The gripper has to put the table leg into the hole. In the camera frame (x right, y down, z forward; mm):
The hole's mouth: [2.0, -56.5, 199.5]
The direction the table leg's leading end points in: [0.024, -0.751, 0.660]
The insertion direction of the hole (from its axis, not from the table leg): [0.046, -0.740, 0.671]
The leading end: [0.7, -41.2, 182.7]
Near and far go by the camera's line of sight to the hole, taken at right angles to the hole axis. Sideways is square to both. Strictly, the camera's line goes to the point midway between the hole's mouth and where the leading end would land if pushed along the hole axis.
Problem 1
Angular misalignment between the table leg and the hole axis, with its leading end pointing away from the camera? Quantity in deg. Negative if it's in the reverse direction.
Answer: -1
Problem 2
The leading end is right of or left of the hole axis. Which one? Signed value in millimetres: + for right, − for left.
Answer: 0
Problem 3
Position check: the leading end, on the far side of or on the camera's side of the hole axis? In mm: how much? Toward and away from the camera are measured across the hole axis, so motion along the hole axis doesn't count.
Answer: 2 mm to the camera's side
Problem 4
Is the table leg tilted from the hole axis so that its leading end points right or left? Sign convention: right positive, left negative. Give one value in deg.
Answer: -1
